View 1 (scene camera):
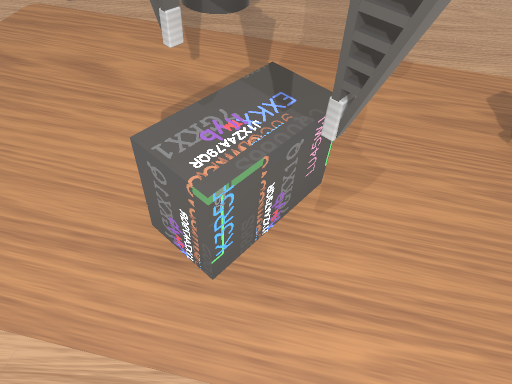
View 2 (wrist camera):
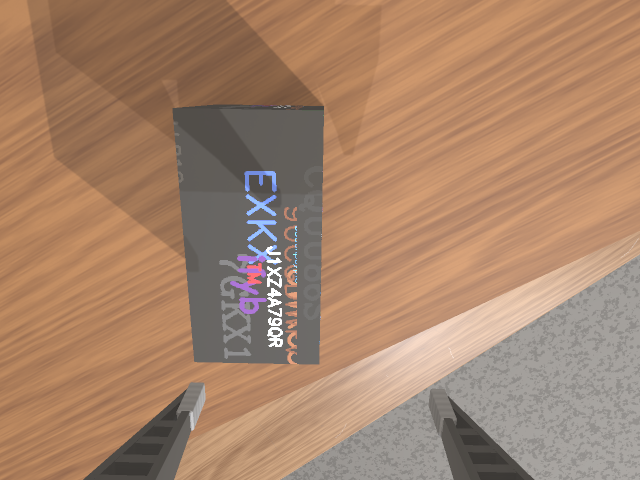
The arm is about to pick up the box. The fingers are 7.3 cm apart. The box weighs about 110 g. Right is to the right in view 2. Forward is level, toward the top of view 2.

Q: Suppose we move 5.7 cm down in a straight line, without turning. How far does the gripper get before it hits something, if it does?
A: About 4.7 cm
